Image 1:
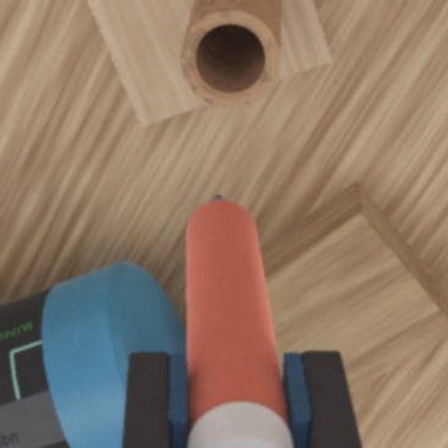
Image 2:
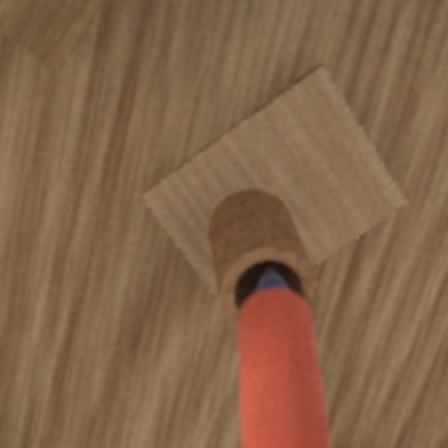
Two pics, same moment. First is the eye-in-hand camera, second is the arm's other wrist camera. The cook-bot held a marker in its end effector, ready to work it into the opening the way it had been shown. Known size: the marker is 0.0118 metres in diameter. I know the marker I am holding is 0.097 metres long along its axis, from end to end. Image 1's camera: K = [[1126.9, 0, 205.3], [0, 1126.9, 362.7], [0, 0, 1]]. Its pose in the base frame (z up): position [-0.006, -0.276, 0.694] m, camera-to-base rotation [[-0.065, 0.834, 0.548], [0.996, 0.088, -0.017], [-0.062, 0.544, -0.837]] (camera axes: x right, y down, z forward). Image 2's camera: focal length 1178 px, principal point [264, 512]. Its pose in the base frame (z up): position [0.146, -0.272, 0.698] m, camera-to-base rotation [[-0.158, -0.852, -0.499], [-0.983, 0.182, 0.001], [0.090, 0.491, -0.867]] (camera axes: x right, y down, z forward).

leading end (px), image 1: [218, 197]
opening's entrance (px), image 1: [230, 60]
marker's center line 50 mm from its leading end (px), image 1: [227, 308]
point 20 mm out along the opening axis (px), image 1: [225, 95]
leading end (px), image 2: [269, 269]
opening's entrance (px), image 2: [269, 296]
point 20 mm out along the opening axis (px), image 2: [279, 332]
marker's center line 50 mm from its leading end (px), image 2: [284, 428]
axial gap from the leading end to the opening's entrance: 30.5 mm
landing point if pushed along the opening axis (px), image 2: [254, 220]
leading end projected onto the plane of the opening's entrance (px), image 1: [226, 135]
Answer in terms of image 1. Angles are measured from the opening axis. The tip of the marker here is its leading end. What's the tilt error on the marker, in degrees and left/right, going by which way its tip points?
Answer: 4° left
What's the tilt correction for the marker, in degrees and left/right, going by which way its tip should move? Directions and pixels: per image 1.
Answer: 4° right
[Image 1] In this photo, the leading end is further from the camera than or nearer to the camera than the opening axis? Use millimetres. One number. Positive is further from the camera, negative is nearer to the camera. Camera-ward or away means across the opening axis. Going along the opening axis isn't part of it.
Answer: 15.6
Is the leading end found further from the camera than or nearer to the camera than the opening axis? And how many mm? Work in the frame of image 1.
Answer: further, 15.6 mm
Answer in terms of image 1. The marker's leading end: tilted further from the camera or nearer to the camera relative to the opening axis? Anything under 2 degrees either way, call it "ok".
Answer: further
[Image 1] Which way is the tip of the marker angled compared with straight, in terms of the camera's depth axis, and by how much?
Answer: Away from the camera, 7°
